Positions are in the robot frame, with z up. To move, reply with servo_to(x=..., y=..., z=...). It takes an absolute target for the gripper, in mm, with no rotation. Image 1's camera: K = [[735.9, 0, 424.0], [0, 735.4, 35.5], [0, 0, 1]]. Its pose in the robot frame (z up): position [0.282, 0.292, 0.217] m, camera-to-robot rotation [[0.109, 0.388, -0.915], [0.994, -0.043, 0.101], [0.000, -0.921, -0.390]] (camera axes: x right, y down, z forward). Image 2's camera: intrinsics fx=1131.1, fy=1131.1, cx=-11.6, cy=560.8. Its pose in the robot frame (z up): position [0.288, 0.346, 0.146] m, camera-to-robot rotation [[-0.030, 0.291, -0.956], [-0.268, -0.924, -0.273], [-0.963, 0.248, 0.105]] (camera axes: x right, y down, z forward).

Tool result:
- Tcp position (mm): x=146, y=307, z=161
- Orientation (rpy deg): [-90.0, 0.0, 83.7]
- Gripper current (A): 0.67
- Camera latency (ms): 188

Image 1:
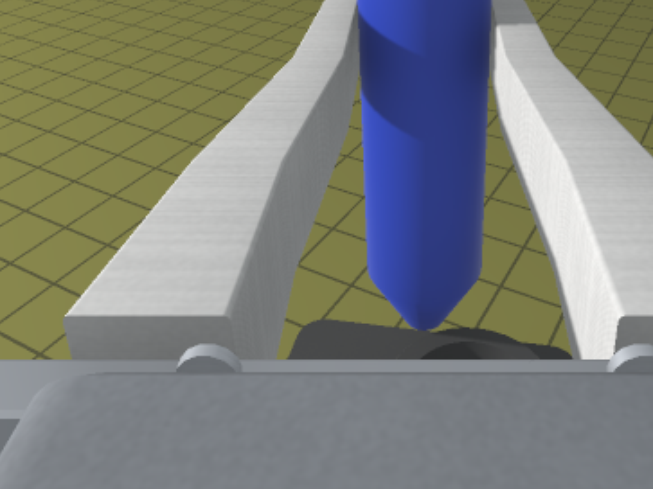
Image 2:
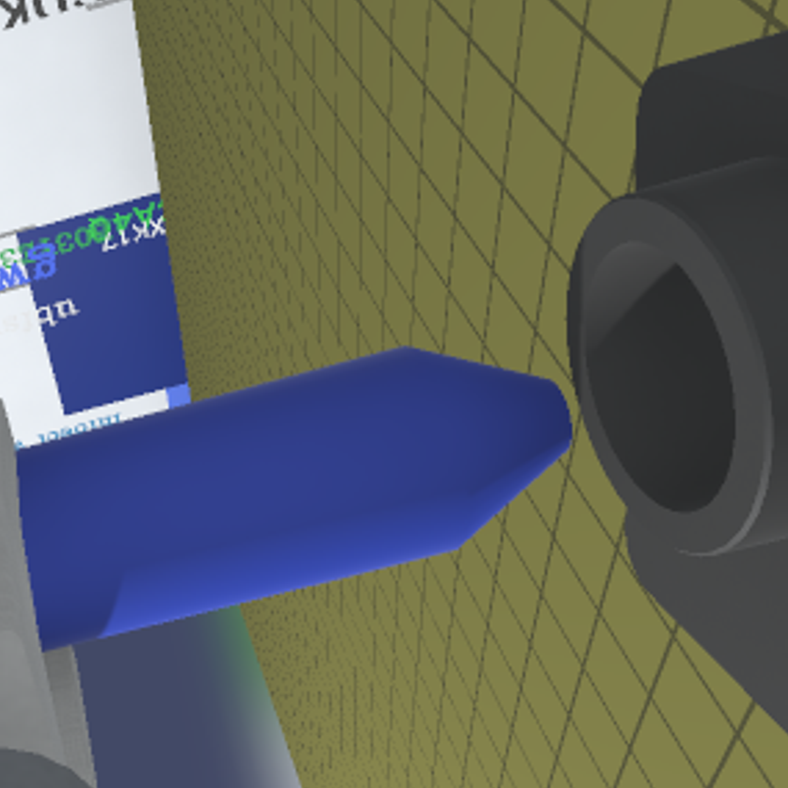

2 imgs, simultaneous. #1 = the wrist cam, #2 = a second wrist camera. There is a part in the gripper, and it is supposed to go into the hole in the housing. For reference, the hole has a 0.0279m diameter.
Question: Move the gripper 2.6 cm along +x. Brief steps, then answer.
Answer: Now at x=146, y=307, z=161
Move by x=26, y=0, z=0
x: 146 + 26 = 172
y: 307 + 0 = 307
z: 161 + 0 = 161
=> servo_to(x=172, y=307, z=161)
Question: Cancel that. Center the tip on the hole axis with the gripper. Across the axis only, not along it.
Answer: servo_to(x=168, y=314, z=161)
